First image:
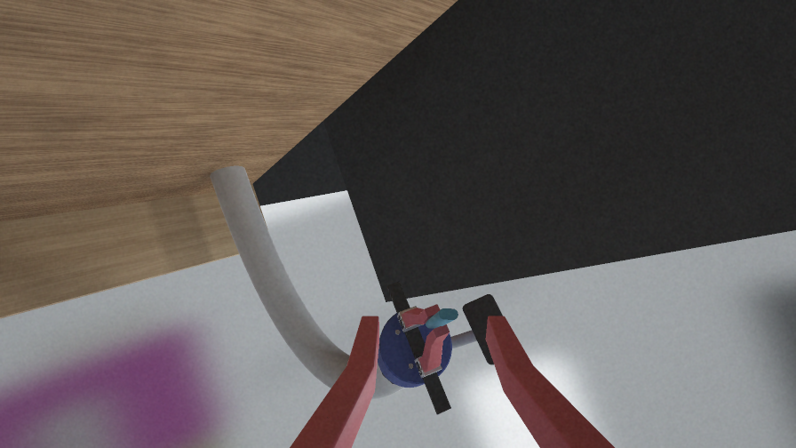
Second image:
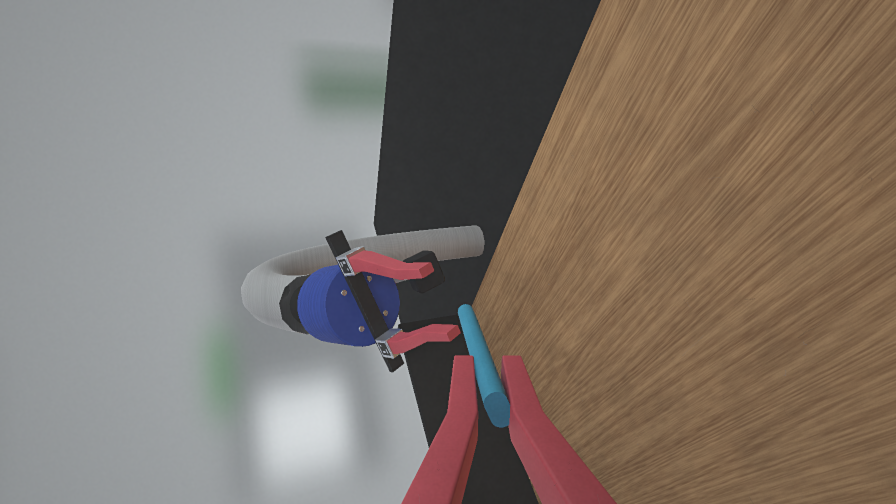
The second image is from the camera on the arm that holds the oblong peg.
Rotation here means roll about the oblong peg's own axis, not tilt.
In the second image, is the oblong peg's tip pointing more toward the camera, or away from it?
Away
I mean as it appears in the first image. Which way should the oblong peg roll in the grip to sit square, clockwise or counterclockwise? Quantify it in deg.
23° counterclockwise
